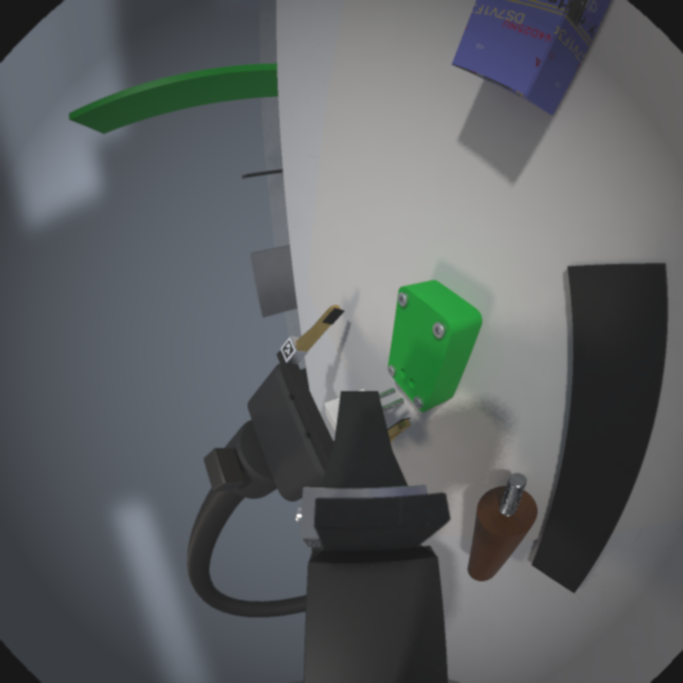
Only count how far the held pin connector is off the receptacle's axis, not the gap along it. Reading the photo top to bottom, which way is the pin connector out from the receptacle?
Toward the bottom
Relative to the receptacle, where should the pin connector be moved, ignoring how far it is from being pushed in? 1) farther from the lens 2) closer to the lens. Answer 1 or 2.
2
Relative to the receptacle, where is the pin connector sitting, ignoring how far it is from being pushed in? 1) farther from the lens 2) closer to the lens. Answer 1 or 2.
1
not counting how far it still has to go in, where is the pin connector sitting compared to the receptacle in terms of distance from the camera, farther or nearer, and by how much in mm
farther, 5 mm
